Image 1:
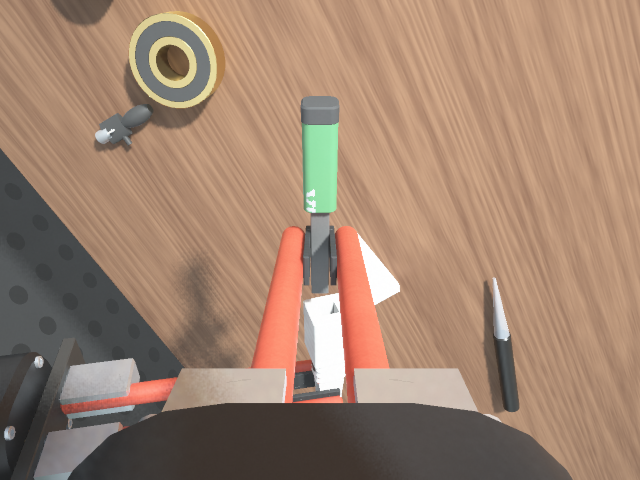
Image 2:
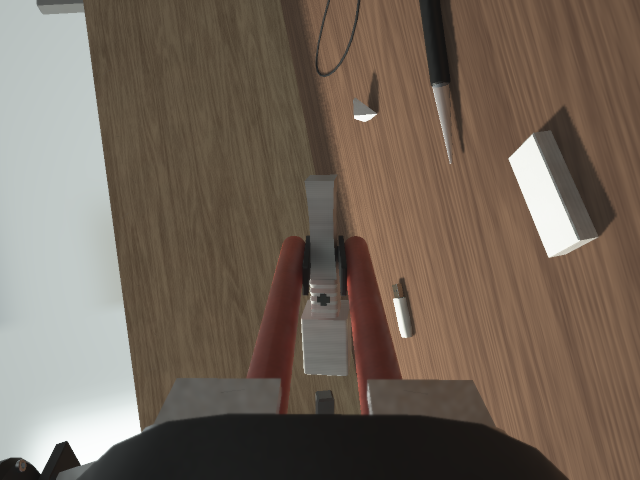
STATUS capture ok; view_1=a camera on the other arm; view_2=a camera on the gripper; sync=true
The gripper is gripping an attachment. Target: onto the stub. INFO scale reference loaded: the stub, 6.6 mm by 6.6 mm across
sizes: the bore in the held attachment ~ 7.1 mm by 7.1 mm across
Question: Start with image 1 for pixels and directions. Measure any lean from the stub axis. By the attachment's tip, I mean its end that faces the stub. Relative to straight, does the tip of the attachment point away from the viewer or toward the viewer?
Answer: away
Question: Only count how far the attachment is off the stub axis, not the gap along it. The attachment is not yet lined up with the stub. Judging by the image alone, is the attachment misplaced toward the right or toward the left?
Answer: Toward the right
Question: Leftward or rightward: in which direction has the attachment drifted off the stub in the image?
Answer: Rightward
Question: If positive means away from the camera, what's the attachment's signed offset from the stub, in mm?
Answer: +2.0 mm
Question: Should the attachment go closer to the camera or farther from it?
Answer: Closer
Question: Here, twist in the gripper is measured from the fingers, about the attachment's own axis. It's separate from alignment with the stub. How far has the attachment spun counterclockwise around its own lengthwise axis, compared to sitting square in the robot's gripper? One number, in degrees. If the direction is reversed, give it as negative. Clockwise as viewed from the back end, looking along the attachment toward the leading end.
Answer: -7
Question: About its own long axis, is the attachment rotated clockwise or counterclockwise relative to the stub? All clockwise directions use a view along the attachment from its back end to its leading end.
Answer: Clockwise
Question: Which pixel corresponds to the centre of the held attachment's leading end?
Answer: [328, 308]
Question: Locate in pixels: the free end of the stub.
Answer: [319, 289]
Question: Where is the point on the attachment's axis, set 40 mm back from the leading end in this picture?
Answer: [328, 377]
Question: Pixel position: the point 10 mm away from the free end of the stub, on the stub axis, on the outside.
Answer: [319, 308]
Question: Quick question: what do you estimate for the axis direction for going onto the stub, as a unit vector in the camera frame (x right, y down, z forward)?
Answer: [0.00, -0.83, -0.56]
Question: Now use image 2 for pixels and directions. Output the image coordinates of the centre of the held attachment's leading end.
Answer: [328, 363]
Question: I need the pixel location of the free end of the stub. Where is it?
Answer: [324, 394]
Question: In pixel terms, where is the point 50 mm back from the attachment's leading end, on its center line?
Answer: [323, 241]
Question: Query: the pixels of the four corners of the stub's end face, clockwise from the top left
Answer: [317, 390], [330, 389], [332, 397], [319, 399]
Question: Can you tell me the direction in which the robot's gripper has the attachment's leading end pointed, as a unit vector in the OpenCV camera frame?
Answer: [0.04, 0.95, 0.31]
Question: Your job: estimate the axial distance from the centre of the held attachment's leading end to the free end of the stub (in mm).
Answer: 11.7 mm
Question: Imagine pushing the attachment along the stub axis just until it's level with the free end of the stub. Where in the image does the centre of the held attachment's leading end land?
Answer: [328, 388]
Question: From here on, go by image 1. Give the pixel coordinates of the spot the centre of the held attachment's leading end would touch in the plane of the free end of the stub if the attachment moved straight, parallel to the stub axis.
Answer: [328, 285]
